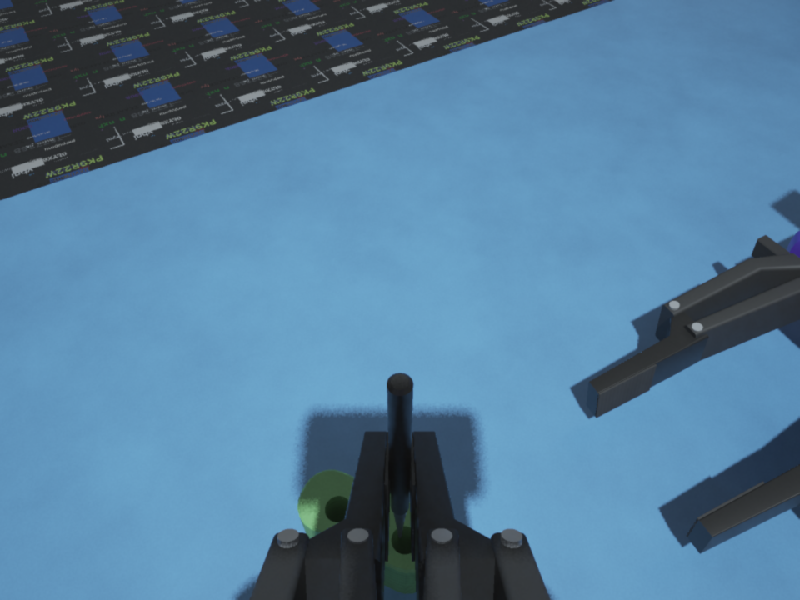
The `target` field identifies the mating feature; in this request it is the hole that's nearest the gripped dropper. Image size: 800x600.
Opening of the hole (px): x=404, y=540
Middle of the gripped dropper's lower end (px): x=399, y=536
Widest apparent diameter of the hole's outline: 28 px
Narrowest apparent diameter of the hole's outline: 27 px
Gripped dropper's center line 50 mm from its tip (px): x=399, y=485
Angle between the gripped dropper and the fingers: 53°
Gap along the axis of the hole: 0.000 m
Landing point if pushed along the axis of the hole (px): x=399, y=536
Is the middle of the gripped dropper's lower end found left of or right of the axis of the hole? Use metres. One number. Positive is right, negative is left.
-0.002
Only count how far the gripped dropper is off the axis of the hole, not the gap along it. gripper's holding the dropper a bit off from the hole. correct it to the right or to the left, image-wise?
to the right
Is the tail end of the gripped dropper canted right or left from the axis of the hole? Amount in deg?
0°
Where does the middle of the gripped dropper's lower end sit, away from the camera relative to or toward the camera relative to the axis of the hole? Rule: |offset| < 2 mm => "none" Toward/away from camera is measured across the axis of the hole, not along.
none
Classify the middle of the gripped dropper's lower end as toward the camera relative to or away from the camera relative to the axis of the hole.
Away
